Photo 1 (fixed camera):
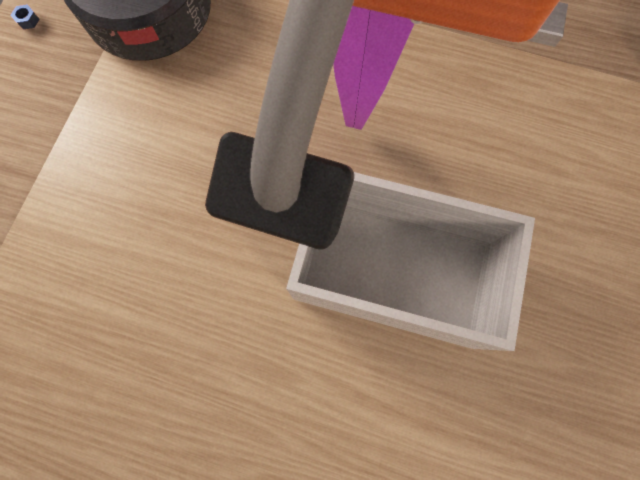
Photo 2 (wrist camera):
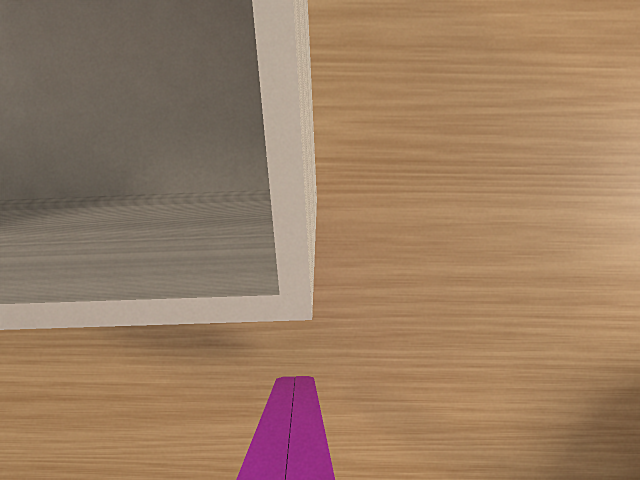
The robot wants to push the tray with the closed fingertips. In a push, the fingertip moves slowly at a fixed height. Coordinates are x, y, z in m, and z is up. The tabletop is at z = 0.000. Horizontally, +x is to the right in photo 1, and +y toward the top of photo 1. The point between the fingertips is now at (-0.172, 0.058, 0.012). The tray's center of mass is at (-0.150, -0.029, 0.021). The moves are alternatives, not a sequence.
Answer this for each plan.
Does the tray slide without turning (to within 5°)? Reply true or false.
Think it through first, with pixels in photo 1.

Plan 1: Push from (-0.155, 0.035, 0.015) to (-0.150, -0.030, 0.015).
Center of mass: (400, 264)
Path: (385, 156) to (399, 268)
Looking along the push, its line passes 0.001 m left of the center of mass.
That leaves almost no lever to turn it.
Answer: true

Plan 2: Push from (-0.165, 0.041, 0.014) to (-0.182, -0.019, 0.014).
Center of mass: (400, 264)
Path: (366, 149) to (340, 249)
Looking along the push, its line passes 0.033 m right of the center of mass.
Pushing on the right turns it counterclockwise.
Answer: false

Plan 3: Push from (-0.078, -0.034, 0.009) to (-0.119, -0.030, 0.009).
Center of mass: (400, 264)
Path: (528, 277) to (453, 271)
Looking along the push, its line passes 0.001 m right of the center of mass.
That leaves almost no lever to turn it.
Answer: true

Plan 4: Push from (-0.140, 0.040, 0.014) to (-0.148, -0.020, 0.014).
Center of mass: (400, 264)
Path: (410, 150) to (401, 251)
Looking along the push, its line passes 0.001 m left of the center of mass.
That leaves almost no lever to turn it.
Answer: true

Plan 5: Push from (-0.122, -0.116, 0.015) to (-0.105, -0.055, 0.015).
Center of mass: (400, 264)
Path: (464, 443) to (487, 314)
Looking along the push, its line passes 0.050 m right of the center of mass.
Pushing on the right turns it counterclockwise.
Answer: false
